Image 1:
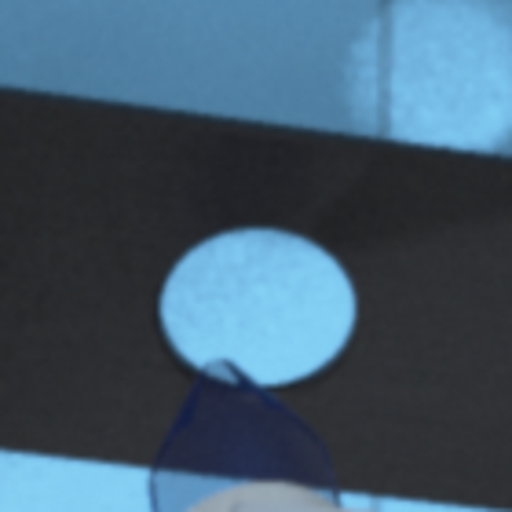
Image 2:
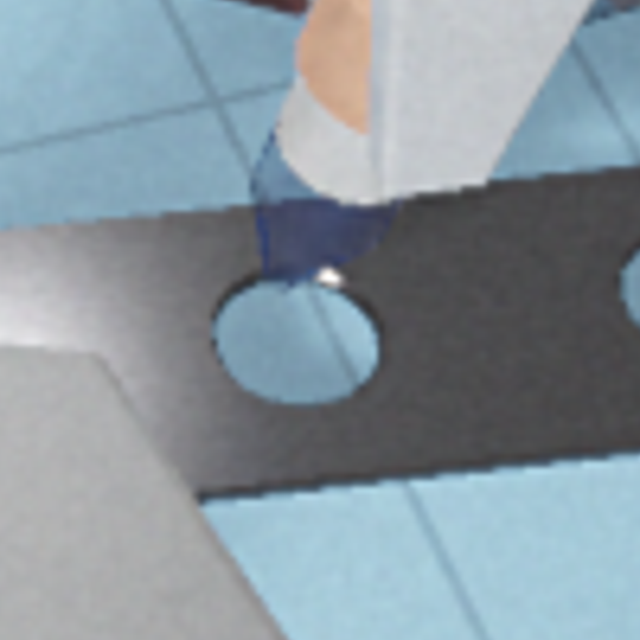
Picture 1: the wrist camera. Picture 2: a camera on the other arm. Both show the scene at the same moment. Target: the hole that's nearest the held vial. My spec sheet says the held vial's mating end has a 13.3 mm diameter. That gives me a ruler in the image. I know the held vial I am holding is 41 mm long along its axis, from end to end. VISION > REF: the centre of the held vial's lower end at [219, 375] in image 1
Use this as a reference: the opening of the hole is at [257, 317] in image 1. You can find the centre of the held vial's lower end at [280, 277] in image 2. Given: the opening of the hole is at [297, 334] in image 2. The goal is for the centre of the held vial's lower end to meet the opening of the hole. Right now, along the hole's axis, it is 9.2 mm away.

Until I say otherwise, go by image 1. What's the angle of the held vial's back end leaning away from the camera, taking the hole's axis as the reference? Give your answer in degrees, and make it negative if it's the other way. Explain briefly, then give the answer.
Tip at [219, 375]
10 mm back along its center line: [236, 461]
If it were straight, that would be at [214, 454]
The difference has a component of 6.9 px away from the camera
At about 11.09 px/mm, that's 6.9 / 11.09 = 0.6 mm
Its back end leans asin(0.6 / 10) = 3° that way, so its tip points toward the camera
=> 3
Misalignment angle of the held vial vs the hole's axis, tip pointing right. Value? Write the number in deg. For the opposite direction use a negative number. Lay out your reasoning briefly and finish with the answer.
Tip at [219, 375]
10 mm back along its center line: [236, 461]
If it were straight, that would be at [214, 454]
The difference has a component of 21.7 px right
At about 13.76 px/mm, that's 21.7 / 13.76 = 1.6 mm
Its back end leans asin(1.6 / 10) = 9° that way, so its tip points left
=> -9
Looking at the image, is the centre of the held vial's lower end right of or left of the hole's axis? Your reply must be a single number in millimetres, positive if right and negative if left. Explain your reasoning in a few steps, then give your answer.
Tip at [219, 375], hole at [257, 317]
Gap along the axis ≈ 9.2 mm
Pushed straight in, it lands at [222, 310]
Its miss has a component of 35.4 px left
Scale that way ≈ 12.23 px/mm
Offset = 35.4 / 12.23 = 2.9 mm
=> -2.9
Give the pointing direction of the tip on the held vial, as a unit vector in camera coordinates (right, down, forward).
[-0.17, -0.52, 0.84]
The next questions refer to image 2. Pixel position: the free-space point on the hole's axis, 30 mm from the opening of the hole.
[346, 129]
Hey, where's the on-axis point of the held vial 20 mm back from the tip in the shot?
[349, 142]
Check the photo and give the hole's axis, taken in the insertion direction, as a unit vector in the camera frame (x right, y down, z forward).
[-0.02, 0.55, 0.83]
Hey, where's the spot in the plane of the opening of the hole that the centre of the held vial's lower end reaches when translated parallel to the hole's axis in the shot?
[267, 336]
